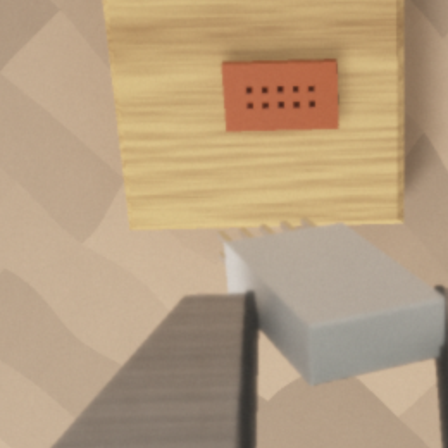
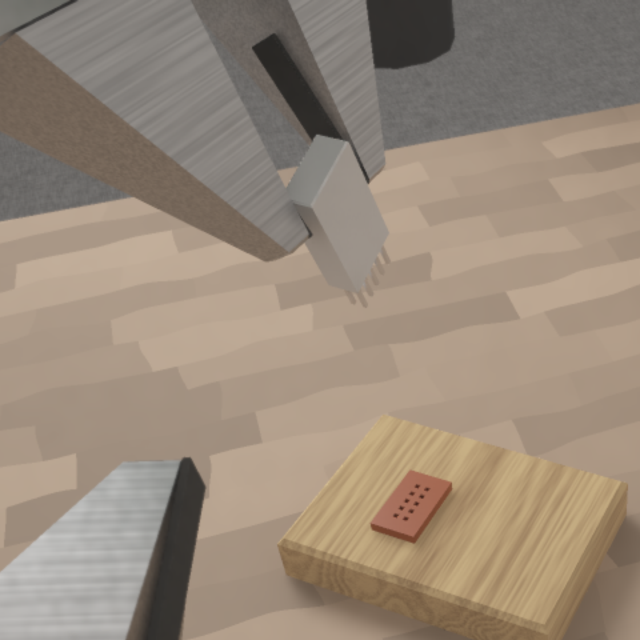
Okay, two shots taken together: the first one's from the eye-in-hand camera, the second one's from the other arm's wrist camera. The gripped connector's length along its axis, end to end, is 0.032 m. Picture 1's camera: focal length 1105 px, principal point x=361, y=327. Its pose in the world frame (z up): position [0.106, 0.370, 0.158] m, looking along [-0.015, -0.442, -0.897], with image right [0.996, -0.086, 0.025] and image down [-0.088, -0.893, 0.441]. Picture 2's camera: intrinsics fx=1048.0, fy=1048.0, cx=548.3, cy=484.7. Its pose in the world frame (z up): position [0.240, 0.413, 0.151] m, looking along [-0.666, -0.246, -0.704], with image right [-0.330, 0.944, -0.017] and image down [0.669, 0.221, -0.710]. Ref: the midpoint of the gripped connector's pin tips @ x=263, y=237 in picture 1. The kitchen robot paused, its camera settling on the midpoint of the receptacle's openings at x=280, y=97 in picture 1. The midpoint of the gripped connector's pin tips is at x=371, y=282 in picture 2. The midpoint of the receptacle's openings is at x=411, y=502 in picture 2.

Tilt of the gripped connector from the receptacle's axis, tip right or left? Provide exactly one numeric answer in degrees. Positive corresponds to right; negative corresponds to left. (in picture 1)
-23

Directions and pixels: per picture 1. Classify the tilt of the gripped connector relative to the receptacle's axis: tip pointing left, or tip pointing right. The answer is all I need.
Left
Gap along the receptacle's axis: 60 mm
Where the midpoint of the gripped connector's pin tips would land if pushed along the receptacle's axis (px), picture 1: x=283, y=104
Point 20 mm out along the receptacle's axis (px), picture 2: x=401, y=437
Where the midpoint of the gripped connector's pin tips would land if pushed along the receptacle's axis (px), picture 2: x=406, y=501

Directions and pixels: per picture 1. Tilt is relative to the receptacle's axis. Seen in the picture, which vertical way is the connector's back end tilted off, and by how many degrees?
Up, 2°

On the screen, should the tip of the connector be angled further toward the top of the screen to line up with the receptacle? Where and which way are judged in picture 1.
Yes

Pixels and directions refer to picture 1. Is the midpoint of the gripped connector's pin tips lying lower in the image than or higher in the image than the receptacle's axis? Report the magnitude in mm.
Lower, 1 mm

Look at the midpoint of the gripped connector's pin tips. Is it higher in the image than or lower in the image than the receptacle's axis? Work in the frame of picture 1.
Lower
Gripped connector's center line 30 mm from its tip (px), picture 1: x=370, y=334
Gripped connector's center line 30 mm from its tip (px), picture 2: x=318, y=177

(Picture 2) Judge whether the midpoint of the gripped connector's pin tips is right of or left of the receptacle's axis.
Left

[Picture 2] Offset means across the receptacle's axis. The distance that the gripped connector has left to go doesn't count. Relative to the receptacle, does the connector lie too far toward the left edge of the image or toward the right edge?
It lies too far toward the left edge.
